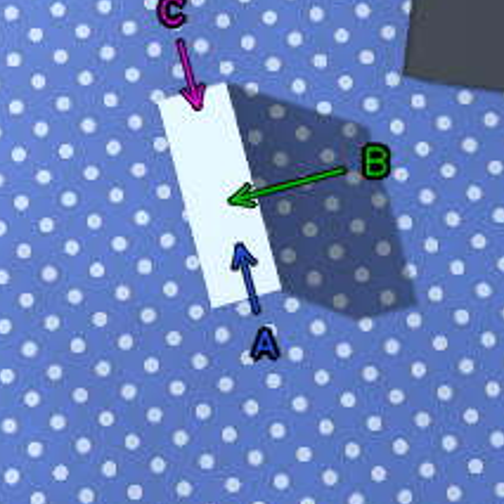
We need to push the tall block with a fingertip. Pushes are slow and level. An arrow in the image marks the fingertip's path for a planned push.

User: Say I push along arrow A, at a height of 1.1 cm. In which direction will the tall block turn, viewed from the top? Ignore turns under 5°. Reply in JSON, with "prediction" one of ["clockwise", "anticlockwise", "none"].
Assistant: {"prediction": "none"}
